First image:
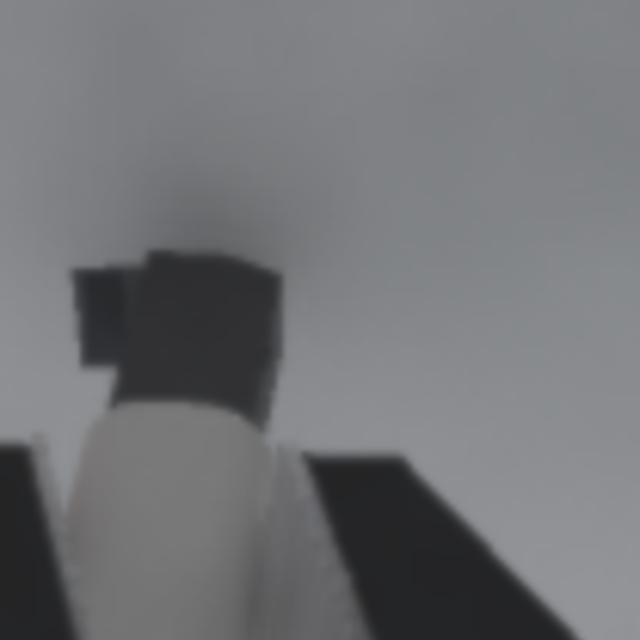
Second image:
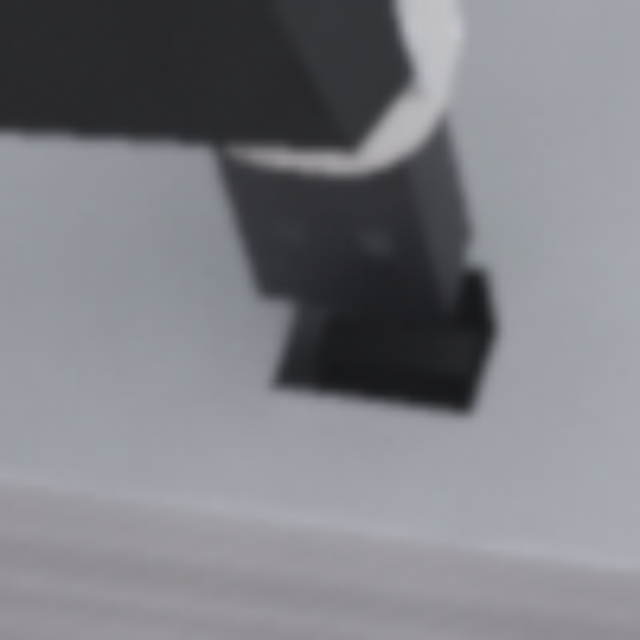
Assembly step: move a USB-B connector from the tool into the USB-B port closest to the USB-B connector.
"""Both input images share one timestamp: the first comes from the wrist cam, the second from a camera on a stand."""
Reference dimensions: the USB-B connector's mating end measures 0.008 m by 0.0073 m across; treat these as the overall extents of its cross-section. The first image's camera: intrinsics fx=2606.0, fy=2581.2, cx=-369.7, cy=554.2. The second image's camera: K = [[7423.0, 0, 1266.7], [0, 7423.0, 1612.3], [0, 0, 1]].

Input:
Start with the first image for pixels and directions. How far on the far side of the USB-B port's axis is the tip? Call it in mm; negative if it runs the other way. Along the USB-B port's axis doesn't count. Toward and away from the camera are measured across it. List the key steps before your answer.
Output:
The first image: tip at (217, 301), USB-B port at (145, 317)
The second image: tip at (374, 238), USB-B port at (394, 330)
Let g be the gap along the axis, d the offset away from the first image's camera, and s the offset to the right in the first image
s ≈ 3.9 mm
In the first image it looks -0.9 mm out along the axis: 0.72 g + 0.69 d - 0.01 s = -0.9
In the second image it looks 3.7 mm out along the axis: 0.66 g - 0.31 d + 0.68 s = 3.7
Solving: g = 0.7 mm, d = -1.9 mm
=> -1.9

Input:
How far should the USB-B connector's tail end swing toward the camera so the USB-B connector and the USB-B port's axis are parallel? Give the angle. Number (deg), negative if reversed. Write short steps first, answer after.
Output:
If it were straight, the USB-B connector would be seen about 46° from end-on
It's seen about 46° from end-on
Its tail end leans 46 - 46 = 0°
=> 0

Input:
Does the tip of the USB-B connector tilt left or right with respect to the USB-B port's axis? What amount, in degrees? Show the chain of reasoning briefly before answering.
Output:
Tip at (217, 301)
20 mm back along its center line: (155, 579)
If it were straight, that would be at (216, 583)
The difference has a component of 60.9 px left
At about 20.08 px/mm, that's 60.9 / 20.08 = 3.0 mm
Its tail end leans asin(3.0 / 20) = 9° that way, so its tip points right
=> Right, 9 degrees

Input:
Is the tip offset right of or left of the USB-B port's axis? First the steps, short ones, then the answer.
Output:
Tip at (217, 301), USB-B port at (145, 317)
Gap along the axis ≈ 0.7 mm
Pushed straight in, it lands at (217, 293)
Its miss has a component of 71.5 px right
Scale that way ≈ 18.23 px/mm
Offset = 71.5 / 18.23 = 3.9 mm
=> Right

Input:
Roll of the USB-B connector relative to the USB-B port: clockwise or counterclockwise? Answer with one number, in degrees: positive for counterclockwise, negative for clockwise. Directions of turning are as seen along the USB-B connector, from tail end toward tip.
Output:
0
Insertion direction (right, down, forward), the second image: [0.01, 0.52, 0.86]
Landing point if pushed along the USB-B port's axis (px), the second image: (376, 249)
